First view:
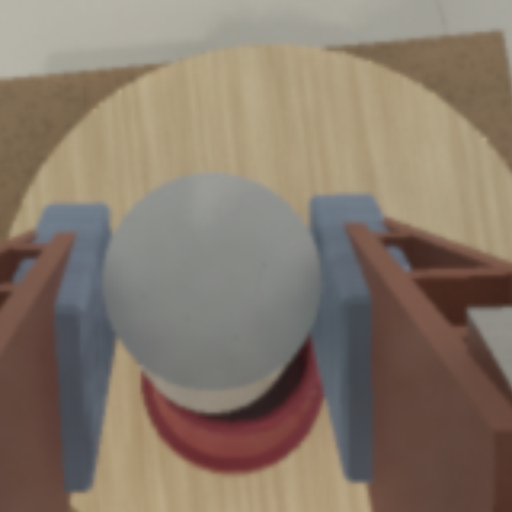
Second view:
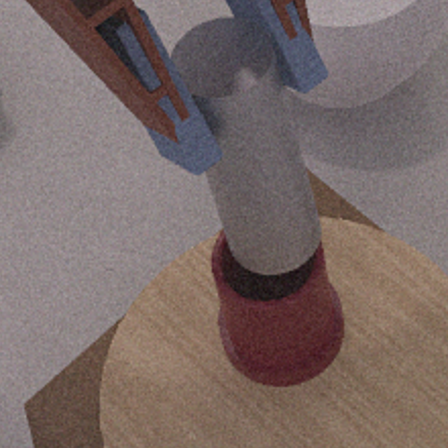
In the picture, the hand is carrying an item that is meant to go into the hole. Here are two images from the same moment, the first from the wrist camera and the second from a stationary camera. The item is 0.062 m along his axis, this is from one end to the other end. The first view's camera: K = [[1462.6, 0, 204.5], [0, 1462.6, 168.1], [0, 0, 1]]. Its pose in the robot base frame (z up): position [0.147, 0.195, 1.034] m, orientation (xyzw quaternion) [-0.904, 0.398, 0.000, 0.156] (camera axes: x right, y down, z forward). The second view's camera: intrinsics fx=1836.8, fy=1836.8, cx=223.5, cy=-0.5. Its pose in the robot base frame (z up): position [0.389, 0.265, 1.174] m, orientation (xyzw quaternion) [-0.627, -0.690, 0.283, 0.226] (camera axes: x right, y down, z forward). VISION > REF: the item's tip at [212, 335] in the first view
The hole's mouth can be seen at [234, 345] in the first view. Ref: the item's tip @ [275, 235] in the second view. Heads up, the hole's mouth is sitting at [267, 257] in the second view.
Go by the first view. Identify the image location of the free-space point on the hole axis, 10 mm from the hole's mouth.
[235, 331]
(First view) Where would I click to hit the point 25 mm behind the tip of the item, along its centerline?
[212, 317]
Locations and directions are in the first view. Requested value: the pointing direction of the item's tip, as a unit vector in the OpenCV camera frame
[0.01, 0.20, 0.98]
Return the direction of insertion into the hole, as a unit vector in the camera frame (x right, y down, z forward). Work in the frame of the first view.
[0.01, 0.29, 0.96]
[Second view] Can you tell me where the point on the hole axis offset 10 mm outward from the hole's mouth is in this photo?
[262, 234]
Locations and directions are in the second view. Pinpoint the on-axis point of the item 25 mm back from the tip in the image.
[254, 167]
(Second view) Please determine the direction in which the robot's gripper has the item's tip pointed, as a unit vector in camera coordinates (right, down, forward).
[0.19, 0.66, 0.72]
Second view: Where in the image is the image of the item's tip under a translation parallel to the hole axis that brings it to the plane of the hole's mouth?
[278, 249]
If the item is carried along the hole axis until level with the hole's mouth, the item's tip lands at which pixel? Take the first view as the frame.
[213, 343]
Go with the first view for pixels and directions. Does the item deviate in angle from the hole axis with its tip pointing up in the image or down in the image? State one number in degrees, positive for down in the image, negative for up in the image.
-6
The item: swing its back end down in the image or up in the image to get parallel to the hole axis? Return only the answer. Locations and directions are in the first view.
Up
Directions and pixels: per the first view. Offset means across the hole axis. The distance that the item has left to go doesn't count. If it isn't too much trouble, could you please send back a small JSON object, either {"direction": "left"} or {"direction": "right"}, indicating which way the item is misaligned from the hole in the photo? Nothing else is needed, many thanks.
{"direction": "left"}
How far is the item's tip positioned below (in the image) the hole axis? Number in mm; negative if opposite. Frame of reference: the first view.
0
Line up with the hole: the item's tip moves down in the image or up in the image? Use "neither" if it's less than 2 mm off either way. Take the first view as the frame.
neither
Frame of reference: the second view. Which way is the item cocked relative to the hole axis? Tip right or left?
Right
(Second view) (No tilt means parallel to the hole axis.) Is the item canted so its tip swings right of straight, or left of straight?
Right
